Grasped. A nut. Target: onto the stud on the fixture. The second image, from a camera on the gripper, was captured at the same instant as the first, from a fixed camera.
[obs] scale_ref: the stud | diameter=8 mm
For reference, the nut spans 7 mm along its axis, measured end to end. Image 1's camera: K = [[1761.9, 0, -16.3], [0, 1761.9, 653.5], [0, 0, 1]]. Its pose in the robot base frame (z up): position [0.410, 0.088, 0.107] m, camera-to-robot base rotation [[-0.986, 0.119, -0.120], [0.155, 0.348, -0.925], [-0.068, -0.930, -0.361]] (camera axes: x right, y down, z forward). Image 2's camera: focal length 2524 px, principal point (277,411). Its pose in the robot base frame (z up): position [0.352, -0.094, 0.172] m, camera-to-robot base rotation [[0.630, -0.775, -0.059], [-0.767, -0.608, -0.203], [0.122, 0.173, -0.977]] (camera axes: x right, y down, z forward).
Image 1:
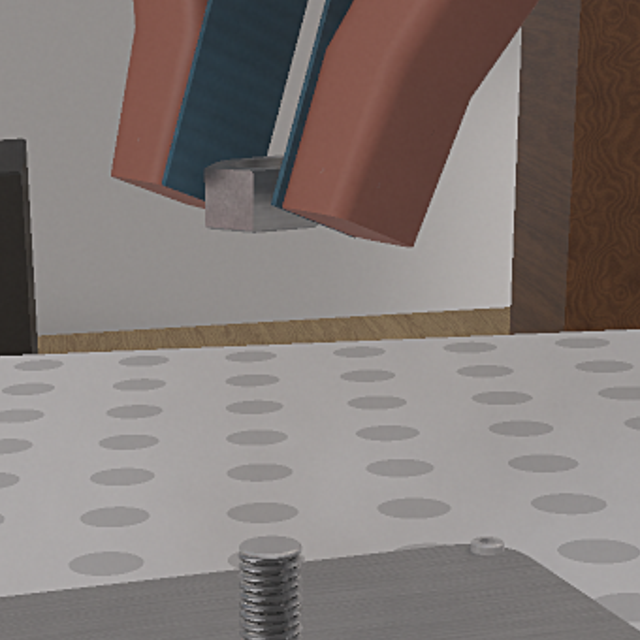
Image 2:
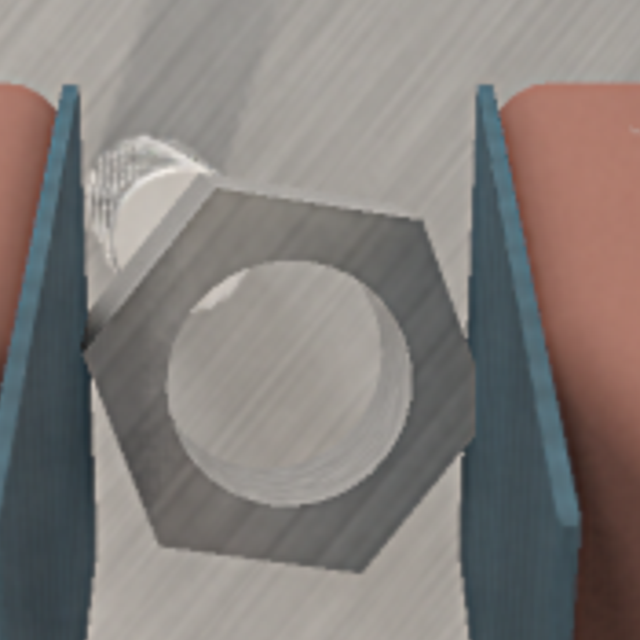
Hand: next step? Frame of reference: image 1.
It's lined up and straight, so push it straight on.
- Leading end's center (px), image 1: (267,223)
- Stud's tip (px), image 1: (270,544)
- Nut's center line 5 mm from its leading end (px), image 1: (267,179)
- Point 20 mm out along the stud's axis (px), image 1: (268,384)
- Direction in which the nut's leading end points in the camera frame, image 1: [0.07, 0.93, 0.36]
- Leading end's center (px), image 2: (267,355)
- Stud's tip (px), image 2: (181,240)
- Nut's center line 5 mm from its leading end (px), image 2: (283,376)
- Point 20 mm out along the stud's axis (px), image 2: (219,287)
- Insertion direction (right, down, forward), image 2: [-0.12, -0.17, 0.98]
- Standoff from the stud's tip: 39 mm
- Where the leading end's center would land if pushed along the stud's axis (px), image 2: (181,243)
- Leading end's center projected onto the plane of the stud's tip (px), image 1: (271,544)
